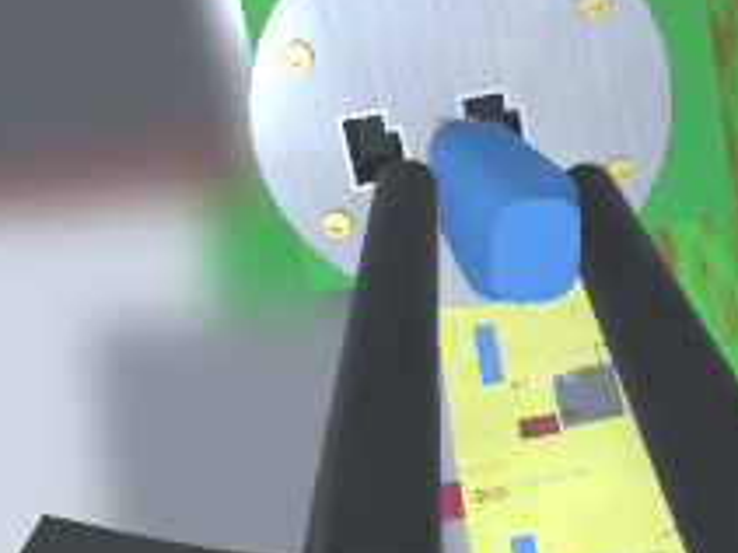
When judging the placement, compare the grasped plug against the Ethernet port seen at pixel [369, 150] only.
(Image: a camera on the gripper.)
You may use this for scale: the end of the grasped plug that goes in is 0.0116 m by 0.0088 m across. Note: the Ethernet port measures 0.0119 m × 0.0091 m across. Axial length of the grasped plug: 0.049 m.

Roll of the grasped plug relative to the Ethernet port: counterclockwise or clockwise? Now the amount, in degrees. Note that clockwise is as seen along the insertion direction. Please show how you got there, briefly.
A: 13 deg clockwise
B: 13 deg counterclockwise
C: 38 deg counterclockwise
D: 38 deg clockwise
Across its tip, its midline runs from (427, 151) to (479, 150)
Matched to the Ethernet port, that would run from (427, 157) to (479, 145)
So it's rolled about 13° clockwise
Answer: A
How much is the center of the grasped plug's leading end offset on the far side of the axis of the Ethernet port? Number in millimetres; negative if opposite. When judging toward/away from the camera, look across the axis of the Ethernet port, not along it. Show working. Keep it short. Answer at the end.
Tip at (453, 151), Ethernet port at (369, 150)
Gap along the axis ≈ 2.4 mm
Pushed straight in, it lands at (453, 146)
Its miss has a component of 12.6 px towards the camera
Scale that way ≈ 5.58 px/mm
Offset = 12.6 / 5.58 = 2.3 mm
Answer: -2.3
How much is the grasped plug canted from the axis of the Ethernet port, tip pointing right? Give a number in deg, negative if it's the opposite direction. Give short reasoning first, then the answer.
Tip at (453, 151)
30 mm back along its center line: (494, 201)
If it were straight, that would be at (458, 224)
The difference has a component of 33.6 px right
At about 7.78 px/mm, that's 33.6 / 7.78 = 4.3 mm
Its back end leans asin(4.3 / 30) = 8° that way, so its tip points left
Answer: -8
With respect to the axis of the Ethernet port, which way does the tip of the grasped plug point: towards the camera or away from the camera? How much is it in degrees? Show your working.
Tip at (453, 151)
30 mm back along its center line: (494, 201)
If it were straight, that would be at (458, 224)
The difference has a component of 24.3 px towards the camera
At about 7.05 px/mm, that's 24.3 / 7.05 = 3.4 mm
Its back end leans asin(3.4 / 30) = 7° that way, so its tip points away from the camera
Answer: 7 deg away
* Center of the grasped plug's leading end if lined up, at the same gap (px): (367, 154)
